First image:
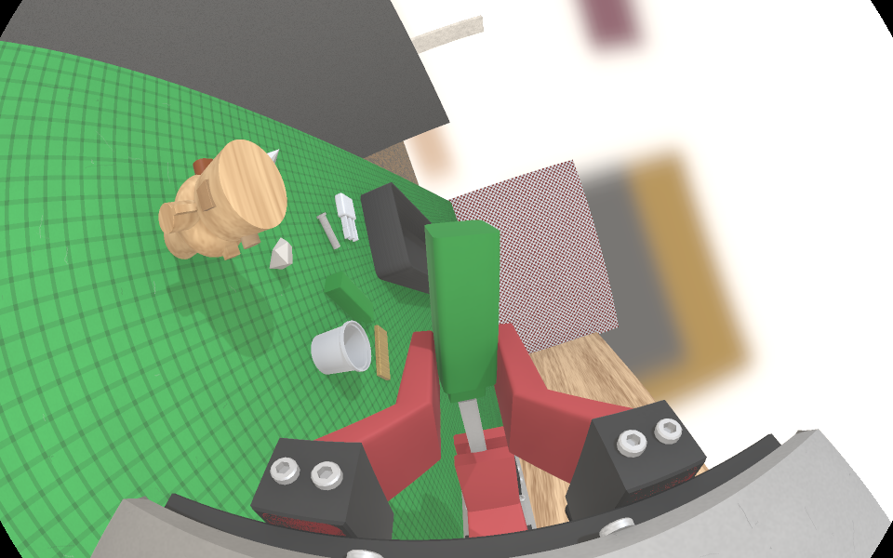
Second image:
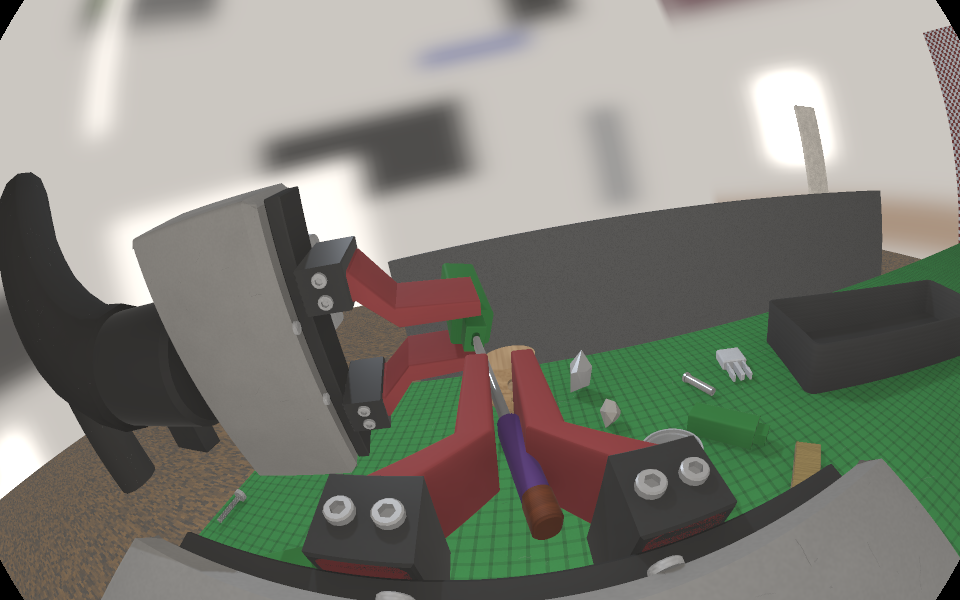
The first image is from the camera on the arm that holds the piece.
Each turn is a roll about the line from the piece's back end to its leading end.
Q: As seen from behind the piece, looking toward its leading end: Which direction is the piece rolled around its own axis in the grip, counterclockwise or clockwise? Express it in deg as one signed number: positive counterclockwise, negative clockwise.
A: +11

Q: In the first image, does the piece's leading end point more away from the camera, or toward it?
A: Away

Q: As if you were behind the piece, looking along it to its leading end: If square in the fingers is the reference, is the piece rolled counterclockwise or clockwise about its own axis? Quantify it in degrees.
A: Counterclockwise, 11°
